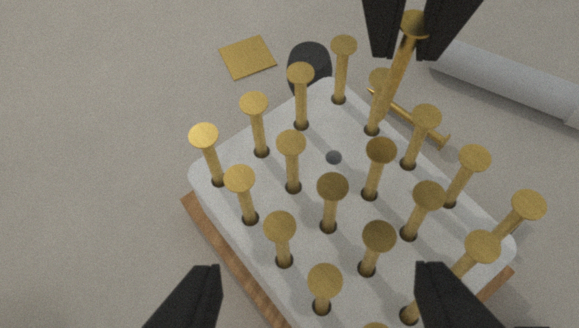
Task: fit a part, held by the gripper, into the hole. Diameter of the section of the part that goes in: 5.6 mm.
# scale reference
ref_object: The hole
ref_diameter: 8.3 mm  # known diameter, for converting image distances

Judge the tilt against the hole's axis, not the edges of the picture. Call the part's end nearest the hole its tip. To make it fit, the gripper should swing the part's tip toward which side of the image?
Right

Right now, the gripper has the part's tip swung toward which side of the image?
Left

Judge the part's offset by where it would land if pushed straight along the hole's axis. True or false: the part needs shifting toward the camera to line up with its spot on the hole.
True

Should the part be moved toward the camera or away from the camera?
toward the camera

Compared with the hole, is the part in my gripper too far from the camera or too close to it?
It's too far from the camera.

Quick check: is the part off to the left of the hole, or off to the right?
It's off to the right.

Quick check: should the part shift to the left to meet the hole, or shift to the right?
It should shift to the left.
